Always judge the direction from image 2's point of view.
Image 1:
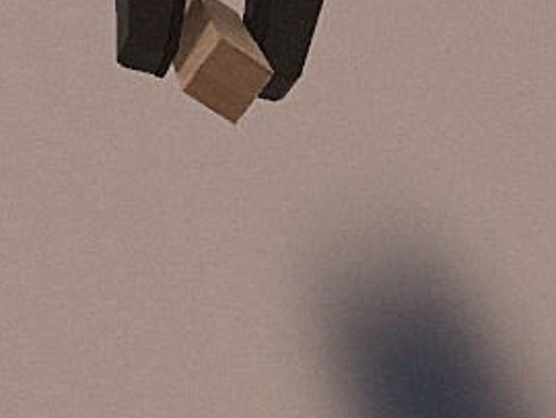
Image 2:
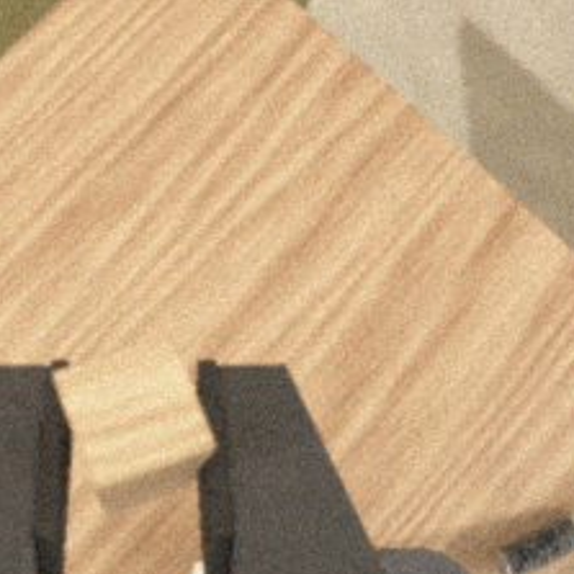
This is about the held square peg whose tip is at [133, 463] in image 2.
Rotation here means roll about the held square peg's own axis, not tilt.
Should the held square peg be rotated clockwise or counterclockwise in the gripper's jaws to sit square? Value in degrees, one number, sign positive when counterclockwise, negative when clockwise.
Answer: -20
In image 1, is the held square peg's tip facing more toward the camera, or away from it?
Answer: Toward
